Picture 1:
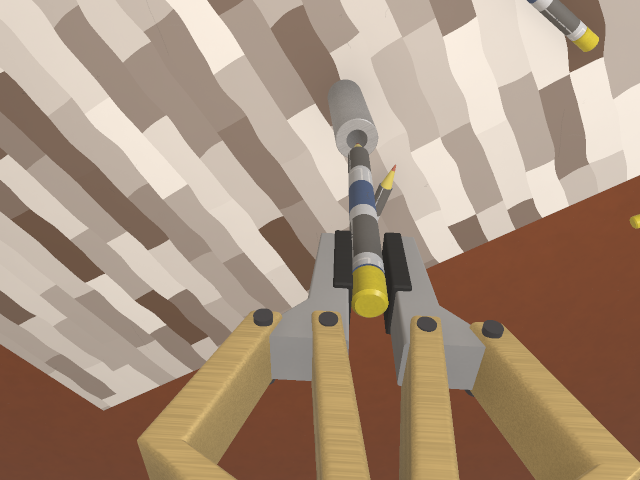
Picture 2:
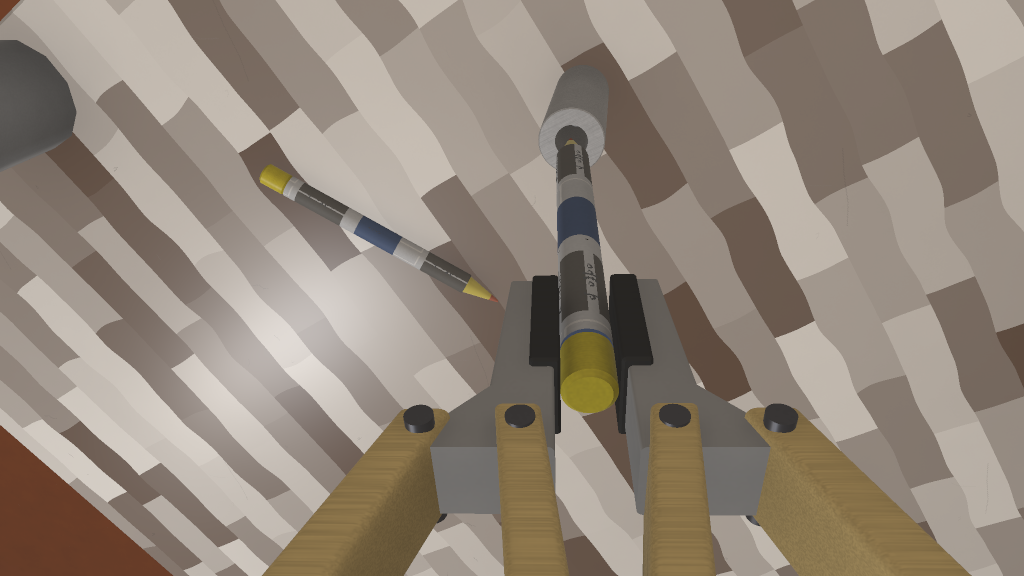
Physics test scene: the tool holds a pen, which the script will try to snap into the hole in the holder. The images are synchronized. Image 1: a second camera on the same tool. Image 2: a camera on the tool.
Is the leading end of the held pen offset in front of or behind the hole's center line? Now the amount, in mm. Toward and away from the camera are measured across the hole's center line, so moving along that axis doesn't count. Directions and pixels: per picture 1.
1.3 mm behind

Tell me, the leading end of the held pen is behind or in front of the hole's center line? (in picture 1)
Behind

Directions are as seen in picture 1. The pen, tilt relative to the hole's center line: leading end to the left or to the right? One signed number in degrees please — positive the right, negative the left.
4

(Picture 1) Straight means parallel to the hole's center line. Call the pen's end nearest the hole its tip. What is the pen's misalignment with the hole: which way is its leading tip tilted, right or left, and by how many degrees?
Right, 4 degrees

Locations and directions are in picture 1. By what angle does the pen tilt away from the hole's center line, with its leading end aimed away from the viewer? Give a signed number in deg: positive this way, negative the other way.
5
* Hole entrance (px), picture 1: (357, 139)
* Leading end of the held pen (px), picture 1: (357, 143)
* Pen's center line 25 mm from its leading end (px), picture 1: (358, 161)
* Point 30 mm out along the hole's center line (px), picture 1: (364, 165)
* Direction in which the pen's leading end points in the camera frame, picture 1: [0.05, -0.53, 0.85]
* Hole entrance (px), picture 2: (571, 141)
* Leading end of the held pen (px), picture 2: (570, 139)
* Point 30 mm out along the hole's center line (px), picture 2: (564, 171)
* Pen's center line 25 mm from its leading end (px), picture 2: (572, 168)
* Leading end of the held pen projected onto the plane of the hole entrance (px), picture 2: (571, 137)
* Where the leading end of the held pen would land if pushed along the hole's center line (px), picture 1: (357, 142)

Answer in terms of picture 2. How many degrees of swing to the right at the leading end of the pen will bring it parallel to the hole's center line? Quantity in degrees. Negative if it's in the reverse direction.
6

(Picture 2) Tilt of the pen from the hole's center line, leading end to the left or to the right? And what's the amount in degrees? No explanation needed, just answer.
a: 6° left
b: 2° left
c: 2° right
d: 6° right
a
